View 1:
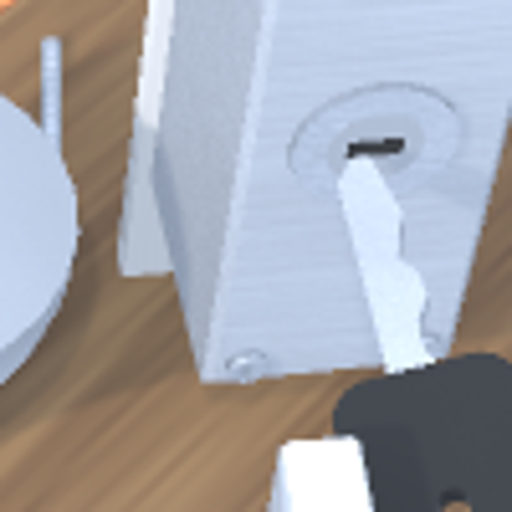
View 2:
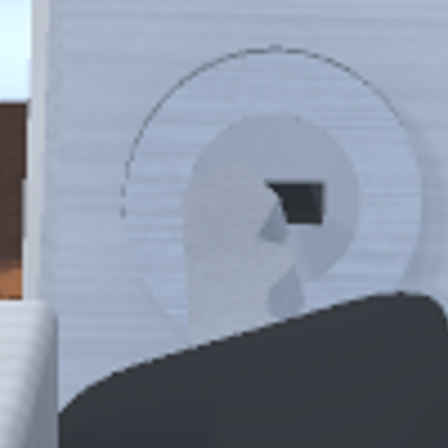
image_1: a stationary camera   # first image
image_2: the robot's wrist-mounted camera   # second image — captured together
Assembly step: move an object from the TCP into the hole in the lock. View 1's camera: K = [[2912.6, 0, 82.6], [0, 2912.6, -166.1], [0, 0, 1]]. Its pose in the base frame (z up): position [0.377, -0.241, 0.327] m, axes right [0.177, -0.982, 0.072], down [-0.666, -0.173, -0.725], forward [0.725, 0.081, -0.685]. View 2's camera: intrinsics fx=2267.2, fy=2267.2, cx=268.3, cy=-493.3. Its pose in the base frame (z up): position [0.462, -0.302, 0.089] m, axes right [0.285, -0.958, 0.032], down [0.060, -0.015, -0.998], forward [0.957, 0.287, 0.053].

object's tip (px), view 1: (360, 162)
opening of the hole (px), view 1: (375, 147)
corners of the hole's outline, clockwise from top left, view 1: (349, 142), (405, 137), (402, 153), (345, 158)
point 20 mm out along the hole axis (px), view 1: (416, 272)
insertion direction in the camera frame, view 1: [-0.18, -0.68, 0.71]
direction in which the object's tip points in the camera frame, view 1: [-0.16, -0.75, 0.64]
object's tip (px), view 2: (232, 183)
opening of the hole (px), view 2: (273, 202)
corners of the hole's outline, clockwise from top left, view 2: (223, 180), (324, 182), (323, 225), (222, 223)
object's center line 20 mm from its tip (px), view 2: (245, 290)
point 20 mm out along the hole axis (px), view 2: (294, 281)
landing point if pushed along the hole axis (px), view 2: (229, 170)
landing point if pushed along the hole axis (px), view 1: (352, 138)
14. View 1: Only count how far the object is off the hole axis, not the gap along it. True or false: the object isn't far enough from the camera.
True
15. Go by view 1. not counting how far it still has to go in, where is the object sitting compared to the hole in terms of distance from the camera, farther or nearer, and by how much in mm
nearer, 3 mm
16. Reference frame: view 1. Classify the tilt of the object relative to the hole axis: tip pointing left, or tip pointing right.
right
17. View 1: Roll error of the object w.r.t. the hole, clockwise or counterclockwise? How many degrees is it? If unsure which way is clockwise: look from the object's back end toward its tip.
18° counterclockwise
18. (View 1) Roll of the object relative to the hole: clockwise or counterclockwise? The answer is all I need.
counterclockwise
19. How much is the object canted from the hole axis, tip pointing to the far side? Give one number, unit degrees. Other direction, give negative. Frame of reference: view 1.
-5
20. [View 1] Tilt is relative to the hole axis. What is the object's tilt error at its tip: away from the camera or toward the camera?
The tip is off by 5° toward the camera.
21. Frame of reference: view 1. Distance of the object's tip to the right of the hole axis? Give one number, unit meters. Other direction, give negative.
-0.002
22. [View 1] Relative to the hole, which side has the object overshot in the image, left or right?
Left
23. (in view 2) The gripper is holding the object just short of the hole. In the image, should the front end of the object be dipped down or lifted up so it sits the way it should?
down
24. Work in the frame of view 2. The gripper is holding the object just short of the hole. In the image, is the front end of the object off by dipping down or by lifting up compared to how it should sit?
up
